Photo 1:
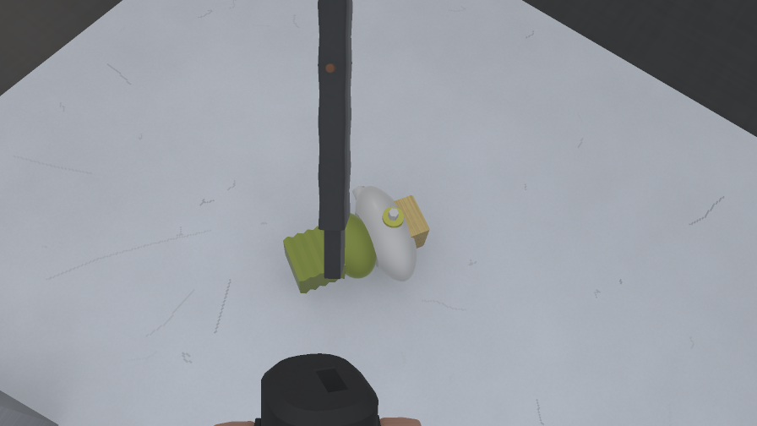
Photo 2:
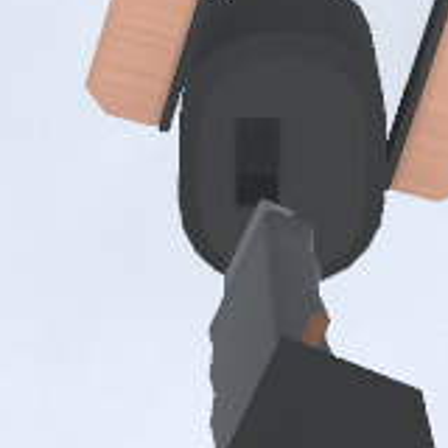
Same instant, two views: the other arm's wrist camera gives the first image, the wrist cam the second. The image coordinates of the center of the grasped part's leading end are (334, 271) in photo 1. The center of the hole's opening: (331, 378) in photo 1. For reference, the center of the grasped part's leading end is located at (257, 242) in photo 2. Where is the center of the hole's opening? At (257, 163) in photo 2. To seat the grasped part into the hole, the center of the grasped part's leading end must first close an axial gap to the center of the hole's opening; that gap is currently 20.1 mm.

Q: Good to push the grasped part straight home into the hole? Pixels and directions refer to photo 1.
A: Not yet. Turn the grasped part 24 deg counterclockwise, as seen from its rear end. Then guide it straight in.

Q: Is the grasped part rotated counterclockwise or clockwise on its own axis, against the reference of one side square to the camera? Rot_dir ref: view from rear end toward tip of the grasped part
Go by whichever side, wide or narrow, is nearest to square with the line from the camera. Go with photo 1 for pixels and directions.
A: clockwise
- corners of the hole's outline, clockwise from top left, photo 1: (315, 369), (334, 366), (348, 388), (328, 391)
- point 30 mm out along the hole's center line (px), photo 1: (336, 214)
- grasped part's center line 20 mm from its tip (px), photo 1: (335, 154)
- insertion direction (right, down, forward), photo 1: [-0.05, 0.97, 0.24]
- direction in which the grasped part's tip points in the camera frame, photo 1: [-0.02, 0.96, 0.27]
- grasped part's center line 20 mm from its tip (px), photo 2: (265, 336)
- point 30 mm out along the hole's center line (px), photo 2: (255, 290)
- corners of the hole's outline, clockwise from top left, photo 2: (237, 120), (278, 120), (277, 207), (236, 207)
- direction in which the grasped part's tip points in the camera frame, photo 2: [-0.15, -0.15, 0.98]
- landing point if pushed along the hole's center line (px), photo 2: (258, 163)
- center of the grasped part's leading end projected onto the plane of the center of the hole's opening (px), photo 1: (331, 379)
